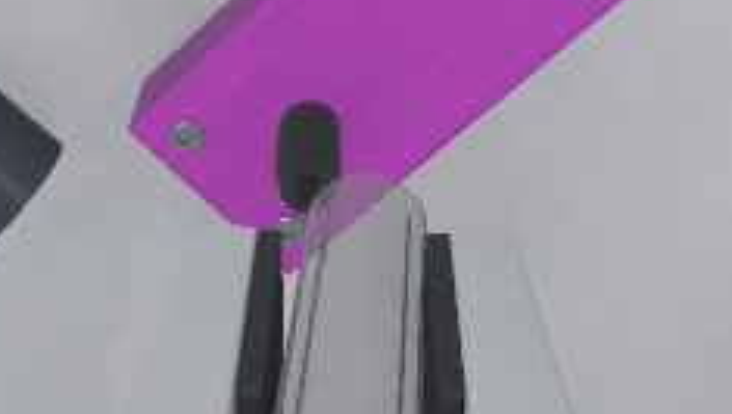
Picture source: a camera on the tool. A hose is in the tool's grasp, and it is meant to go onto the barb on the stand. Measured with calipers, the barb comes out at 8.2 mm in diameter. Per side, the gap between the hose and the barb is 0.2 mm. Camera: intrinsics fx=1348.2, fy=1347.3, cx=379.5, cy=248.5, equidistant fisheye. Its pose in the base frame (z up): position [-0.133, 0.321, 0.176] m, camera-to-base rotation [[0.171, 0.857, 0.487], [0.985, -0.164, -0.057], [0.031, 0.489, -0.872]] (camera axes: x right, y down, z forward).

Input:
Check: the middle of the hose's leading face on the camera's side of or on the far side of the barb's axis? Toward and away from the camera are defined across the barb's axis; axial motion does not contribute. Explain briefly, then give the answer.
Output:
Leading end at x=367, y=223, barb at x=307, y=189
Gap along the axis ≈ 22.3 mm
Pushed straight on, it lands at x=363, y=131
Its miss has a component of 57.5 px towards the camera
Scale that way ≈ 7.83 px/mm
Offset = 57.5 / 7.83 = 7.3 mm
Answer: Camera's side
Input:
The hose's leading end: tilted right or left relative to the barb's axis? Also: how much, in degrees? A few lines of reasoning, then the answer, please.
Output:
Leading end at x=367, y=223
20 mm back along its center line: x=356, y=340
If it were straight, that would be at x=373, y=333
The difference has a component of 16.9 px left
At about 11.55 px/mm, that's 16.9 / 11.55 = 1.5 mm
Its back end leans asin(1.5 / 20) = 4° that way, so its leading end points right
Answer: Right, 4°
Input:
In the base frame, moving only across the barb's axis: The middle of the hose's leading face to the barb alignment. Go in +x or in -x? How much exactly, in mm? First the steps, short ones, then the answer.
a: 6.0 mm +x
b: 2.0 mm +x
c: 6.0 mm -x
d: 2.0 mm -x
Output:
Move right ≈ -6.5 mm, along [0.18, 0.98, 0.00]
Move away from the camera ≈ 7.3 mm, along [0.98, -0.18, 0.00]
x: -6.5 × 0.18 + 7.3 × 0.98 = 6.0 mm
Answer: a
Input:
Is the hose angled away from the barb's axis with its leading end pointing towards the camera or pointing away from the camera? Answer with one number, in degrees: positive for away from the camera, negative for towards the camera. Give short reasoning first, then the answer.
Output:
Leading end at x=367, y=223
20 mm back along its center line: x=356, y=340
If it were straight, that would be at x=373, y=333
The difference has a component of 8.0 px away from the camera
At about 9.67 px/mm, that's 8.0 / 9.67 = 0.8 mm
Its back end leans asin(0.8 / 20) = 2° that way, so its leading end points towards the camera
Answer: -2
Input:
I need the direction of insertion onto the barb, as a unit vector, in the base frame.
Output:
[0.00, 0.00, -1.00]
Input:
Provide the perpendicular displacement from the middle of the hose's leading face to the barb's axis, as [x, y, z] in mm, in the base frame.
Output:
[6.0, -7.7, 0.0]
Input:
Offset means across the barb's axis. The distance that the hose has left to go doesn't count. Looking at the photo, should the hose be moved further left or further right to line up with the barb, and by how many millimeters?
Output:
Further left, 6.5 mm
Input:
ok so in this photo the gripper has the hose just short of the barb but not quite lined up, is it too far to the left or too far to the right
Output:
too far to the right
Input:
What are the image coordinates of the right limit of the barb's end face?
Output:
x=334, y=189
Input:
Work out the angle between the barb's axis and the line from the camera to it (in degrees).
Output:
27°
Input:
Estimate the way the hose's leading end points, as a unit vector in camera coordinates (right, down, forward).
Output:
[0.04, -0.52, 0.85]
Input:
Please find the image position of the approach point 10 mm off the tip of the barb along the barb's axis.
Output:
x=305, y=230
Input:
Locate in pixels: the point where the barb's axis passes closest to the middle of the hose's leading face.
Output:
x=303, y=287
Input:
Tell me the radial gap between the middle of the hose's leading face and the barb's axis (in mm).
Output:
9.8 mm
